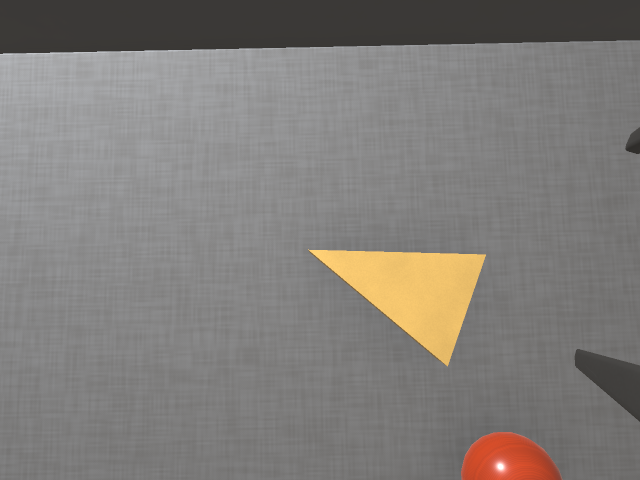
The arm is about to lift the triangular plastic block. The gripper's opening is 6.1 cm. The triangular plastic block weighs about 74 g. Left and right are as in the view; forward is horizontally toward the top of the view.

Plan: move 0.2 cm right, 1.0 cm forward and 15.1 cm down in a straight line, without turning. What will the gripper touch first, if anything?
The triangular plastic block
